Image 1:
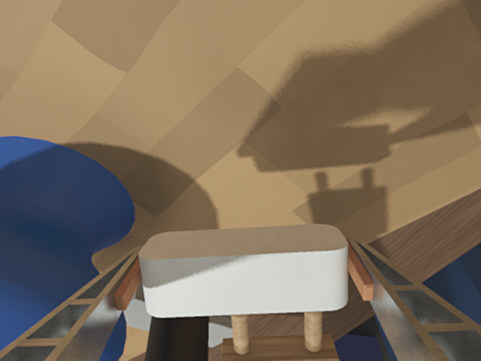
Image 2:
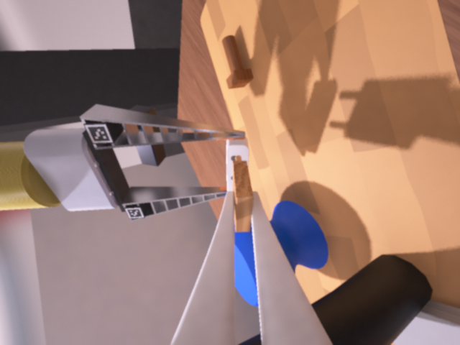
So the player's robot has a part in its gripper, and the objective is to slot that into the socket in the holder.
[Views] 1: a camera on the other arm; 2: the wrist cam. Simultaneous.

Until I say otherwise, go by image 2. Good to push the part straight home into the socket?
No. Tilt the part's tail end 3° left, pivoting on its tip. Move the part 3.7 mm left and 4.7 mm away from the camera. Then push it straight in.
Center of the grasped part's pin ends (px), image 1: (276, 308)
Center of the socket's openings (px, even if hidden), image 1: (260, 300)
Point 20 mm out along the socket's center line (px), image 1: (263, 357)
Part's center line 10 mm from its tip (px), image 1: (277, 335)
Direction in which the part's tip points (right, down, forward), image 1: [-0.06, -0.96, -0.27]
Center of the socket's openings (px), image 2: (233, 168)
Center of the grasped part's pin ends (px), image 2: (237, 168)
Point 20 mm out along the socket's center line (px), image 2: (234, 182)
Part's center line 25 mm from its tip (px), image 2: (240, 186)
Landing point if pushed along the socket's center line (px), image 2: (237, 164)
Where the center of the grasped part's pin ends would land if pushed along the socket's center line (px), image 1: (275, 292)
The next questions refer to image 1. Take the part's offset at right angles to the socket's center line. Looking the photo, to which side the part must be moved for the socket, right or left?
Left
